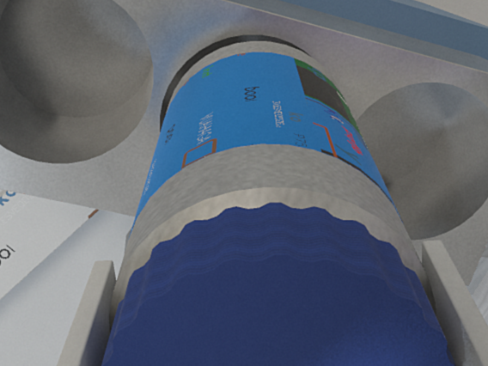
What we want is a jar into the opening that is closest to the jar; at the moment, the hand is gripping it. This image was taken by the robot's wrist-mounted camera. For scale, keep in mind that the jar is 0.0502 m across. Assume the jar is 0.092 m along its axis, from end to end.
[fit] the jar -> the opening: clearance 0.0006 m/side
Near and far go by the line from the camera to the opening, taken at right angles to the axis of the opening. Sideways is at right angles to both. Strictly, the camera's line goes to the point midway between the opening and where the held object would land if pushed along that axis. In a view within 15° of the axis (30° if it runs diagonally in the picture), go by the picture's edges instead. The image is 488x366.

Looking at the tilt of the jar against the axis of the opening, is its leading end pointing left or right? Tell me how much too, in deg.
8° right

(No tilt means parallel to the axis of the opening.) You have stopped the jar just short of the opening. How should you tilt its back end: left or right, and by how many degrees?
Right, 8°

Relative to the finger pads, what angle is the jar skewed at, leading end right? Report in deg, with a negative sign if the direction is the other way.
0

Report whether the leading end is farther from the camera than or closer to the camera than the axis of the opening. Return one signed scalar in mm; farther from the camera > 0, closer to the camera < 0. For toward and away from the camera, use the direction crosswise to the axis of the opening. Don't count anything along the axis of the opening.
-0.3
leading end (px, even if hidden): [256, 125]
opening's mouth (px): [249, 122]
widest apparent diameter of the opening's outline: 179 px
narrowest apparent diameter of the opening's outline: 166 px
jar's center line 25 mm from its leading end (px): [259, 168]
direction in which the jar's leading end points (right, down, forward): [0.01, -0.30, 0.96]
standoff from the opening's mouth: 5.2 mm
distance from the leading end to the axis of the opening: 1.5 mm
